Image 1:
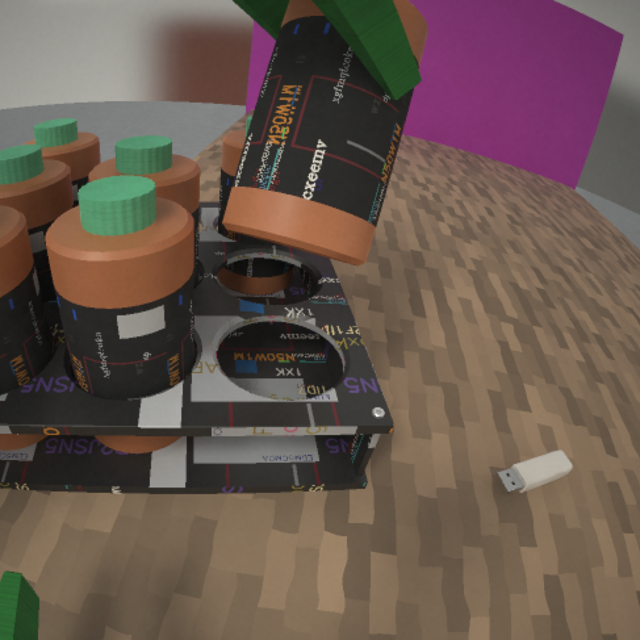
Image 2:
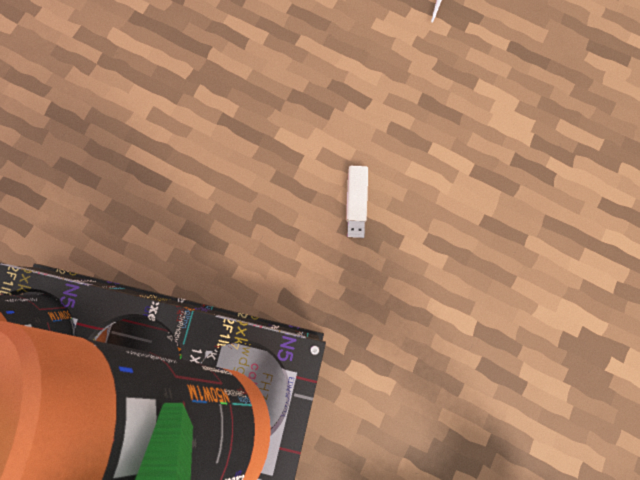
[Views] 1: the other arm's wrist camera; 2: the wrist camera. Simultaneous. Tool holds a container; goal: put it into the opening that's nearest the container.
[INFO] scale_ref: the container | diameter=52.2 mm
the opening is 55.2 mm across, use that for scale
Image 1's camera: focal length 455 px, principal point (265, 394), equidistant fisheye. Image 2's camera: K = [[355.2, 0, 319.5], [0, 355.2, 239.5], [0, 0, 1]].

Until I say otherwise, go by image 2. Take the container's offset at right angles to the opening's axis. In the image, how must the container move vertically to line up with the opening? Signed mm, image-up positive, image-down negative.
+2.7 mm
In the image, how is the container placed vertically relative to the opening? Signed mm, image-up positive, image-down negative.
-2.7 mm
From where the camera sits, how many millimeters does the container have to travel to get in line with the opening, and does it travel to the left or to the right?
1.9 mm, to the left
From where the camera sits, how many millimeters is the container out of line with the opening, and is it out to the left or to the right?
1.9 mm, to the right
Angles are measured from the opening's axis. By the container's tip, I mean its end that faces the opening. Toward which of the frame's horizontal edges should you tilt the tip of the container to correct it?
Toward the top edge
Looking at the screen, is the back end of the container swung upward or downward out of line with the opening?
upward
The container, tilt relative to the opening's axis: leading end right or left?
Right
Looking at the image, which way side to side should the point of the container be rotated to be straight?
Left
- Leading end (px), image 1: (292, 247)
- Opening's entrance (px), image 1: (281, 350)
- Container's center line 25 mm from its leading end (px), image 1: (311, 180)
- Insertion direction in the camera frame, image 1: [-0.09, 0.70, 0.71]
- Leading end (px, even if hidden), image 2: (217, 434)
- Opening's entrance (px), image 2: (237, 393)
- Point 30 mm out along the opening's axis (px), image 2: (224, 411)
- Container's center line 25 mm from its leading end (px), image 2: (177, 437)
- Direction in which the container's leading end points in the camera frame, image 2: [0.34, 0.42, 0.84]
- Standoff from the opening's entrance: 49.9 mm
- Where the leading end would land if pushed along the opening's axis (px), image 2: (241, 398)
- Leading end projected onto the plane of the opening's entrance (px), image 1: (277, 353)
